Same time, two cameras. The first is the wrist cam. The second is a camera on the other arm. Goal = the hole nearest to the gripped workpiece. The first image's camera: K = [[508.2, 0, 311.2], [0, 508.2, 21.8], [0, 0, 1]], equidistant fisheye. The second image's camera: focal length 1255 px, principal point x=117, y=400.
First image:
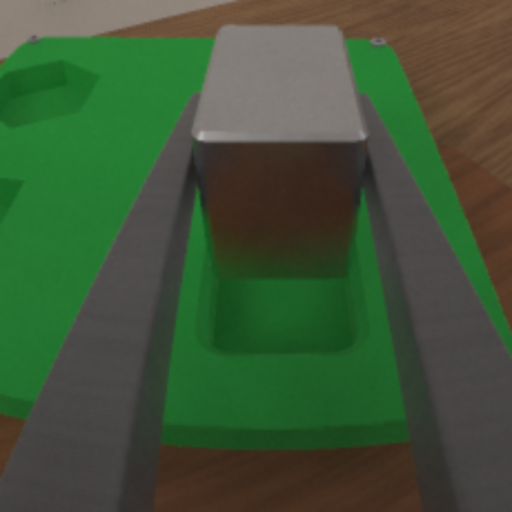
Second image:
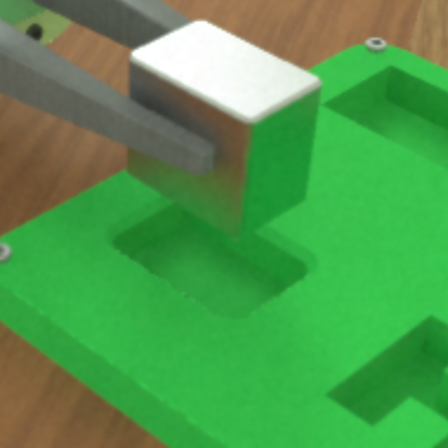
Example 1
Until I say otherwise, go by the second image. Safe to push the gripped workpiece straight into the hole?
Yes. It's lined up and straight, so guide it straight in.
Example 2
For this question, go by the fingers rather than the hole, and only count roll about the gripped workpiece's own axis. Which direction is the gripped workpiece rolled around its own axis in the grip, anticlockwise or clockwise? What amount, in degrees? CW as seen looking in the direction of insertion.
0 deg
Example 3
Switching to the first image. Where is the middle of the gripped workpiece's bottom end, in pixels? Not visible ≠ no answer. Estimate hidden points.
x=280, y=209
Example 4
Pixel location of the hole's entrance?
x=281, y=265
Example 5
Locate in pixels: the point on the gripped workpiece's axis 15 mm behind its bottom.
x=280, y=143
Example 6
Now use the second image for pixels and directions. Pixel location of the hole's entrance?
x=210, y=248
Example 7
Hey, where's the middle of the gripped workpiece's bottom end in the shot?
x=214, y=187
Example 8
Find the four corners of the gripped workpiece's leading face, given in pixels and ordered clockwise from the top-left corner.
x=128, y=174, x=193, y=138, x=303, y=200, x=238, y=240
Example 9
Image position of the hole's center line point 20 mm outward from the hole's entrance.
x=216, y=173
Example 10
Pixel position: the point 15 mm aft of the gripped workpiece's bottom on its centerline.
x=219, y=126
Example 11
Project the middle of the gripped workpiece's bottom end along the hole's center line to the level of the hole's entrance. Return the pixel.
x=210, y=248
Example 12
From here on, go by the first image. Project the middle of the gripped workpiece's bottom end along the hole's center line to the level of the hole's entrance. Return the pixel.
x=281, y=265
